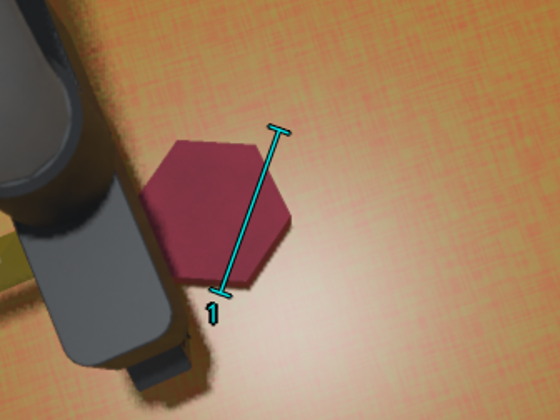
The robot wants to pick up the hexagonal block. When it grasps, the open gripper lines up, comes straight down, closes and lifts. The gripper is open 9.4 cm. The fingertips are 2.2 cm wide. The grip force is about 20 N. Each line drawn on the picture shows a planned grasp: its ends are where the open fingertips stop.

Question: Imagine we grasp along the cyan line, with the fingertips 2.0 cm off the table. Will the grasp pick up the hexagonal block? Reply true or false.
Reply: true
